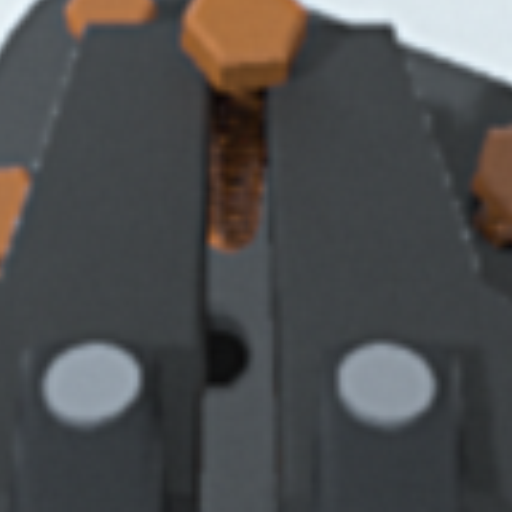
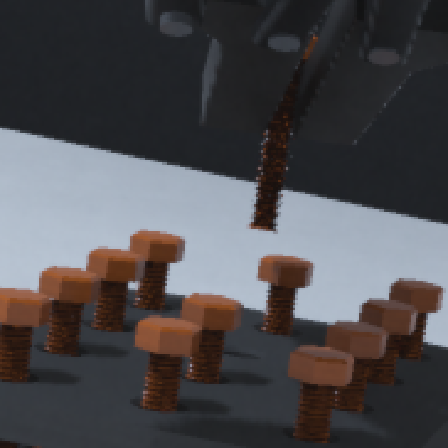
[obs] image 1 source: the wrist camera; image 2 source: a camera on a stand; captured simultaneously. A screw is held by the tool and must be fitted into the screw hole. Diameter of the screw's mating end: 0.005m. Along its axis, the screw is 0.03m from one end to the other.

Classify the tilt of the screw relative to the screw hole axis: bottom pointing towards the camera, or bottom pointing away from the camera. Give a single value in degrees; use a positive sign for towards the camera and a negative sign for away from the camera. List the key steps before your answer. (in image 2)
If it were straight, the screw would be seen about 81° from end-on
It's seen about 89° from end-on
Its upper end leans 89 - 81 = 8° away from the camera, so its bottom points towards the camera
Answer: 8
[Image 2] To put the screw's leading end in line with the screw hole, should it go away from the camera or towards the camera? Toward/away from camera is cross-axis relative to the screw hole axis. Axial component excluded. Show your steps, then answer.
Image 2: bottom at (262, 230), screw hole at (242, 352)
Image 1: bottom at (230, 224), screw hole at (217, 347)
Let g be the gap along the axis, d the offset away from image 2's camera, and s the offset to the right in image 2
s ≈ 0.5 mm
In image 2 it looks 18.8 mm out along the axis: 0.98 g + 0.2 d = 18.8
In image 1 it looks 9.3 mm out along the axis: 0.28 g + 0.94 d - 0.21 s = 9.3
Solving: g = 18.3 mm, d = 4.6 mm
Answer: towards
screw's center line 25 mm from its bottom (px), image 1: (243, 50)
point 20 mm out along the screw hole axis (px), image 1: (214, 271)
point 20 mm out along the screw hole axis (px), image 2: (260, 222)
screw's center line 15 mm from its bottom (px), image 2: (278, 131)
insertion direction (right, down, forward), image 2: [-0.15, 0.95, 0.27]
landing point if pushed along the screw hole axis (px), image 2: (246, 346)
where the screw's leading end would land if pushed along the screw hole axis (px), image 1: (231, 297)
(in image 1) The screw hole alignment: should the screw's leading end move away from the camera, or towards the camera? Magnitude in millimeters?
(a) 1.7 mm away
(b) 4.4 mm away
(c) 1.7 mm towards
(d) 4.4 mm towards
d
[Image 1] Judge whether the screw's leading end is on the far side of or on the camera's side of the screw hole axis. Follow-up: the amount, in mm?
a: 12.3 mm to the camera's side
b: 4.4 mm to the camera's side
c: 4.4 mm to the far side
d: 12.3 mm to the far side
c
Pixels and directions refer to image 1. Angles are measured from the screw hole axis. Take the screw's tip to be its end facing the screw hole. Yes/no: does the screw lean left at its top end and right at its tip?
no
